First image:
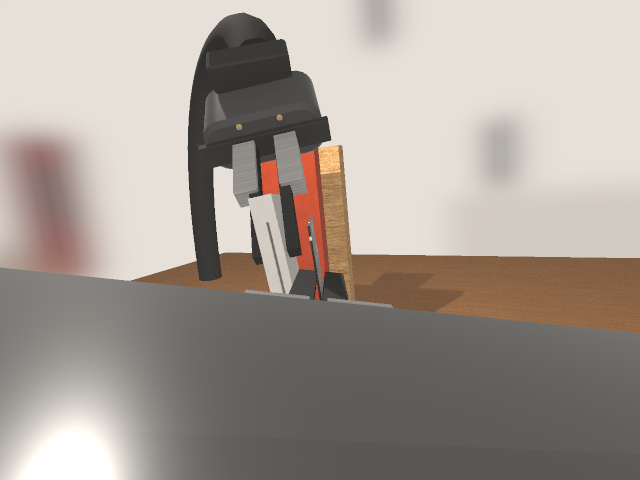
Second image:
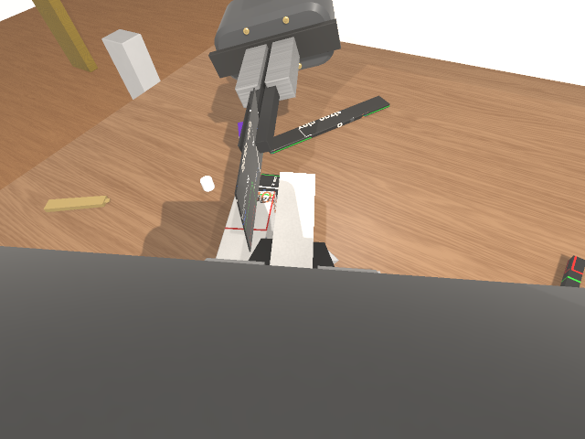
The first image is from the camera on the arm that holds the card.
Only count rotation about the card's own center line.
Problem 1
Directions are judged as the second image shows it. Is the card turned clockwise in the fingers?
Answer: yes
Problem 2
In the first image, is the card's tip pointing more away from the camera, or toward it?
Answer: away
